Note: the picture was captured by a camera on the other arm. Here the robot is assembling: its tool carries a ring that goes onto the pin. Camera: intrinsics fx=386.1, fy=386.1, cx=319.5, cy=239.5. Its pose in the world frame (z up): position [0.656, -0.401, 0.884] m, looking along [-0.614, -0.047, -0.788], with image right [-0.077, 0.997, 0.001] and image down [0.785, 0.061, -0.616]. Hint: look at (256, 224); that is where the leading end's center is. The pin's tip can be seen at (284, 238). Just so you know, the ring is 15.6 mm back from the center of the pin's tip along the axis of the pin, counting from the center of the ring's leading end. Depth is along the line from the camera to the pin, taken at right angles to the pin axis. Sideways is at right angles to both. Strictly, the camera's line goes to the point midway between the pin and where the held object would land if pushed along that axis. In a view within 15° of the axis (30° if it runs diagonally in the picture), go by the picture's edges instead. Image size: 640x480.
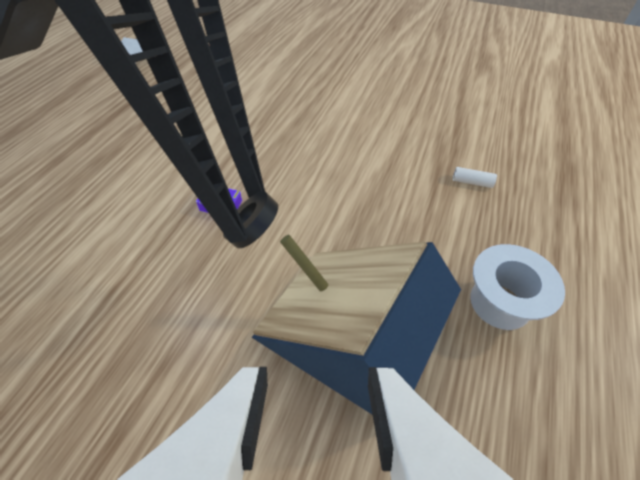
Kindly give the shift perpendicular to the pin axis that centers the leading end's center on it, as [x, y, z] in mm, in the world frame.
[-4.7, 4.7, 1.8]
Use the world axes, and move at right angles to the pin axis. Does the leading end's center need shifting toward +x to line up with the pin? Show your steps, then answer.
Move to the right ≈ 6.9 mm, along [-0.60, 0.73, 0.32]
Move further from the camera ≈ 0.8 mm, along [-0.73, -0.36, -0.58]
x: 6.9 × -0.6 + 0.8 × -0.73 = -4.7 mm
Final answer: no
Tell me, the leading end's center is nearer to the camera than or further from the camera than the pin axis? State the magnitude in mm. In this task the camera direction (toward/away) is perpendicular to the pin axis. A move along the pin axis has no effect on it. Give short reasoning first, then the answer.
Leading end at (256, 224), pin at (284, 238)
Gap along the axis ≈ 15.6 mm
Pushed straight on, it lands at (274, 247)
Its miss has a component of 0.5 px nearer to the camera
Scale that way ≈ 0.61 px/mm
Offset = 0.5 / 0.61 = 0.8 mm
Final answer: 0.8 mm nearer
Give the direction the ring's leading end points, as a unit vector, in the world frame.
[0.13, 0.64, -0.75]
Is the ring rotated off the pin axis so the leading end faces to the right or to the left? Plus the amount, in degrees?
8° right
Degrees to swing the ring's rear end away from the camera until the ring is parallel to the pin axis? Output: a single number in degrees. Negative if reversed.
6
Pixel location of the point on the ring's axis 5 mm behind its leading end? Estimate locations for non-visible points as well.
(249, 218)
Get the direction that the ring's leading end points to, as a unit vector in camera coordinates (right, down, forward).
[0.63, 0.61, 0.48]
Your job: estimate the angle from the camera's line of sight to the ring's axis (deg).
70
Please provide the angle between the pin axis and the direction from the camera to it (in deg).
71
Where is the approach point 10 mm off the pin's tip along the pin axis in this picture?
(273, 224)
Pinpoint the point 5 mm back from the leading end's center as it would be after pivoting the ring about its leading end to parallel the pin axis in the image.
(250, 217)
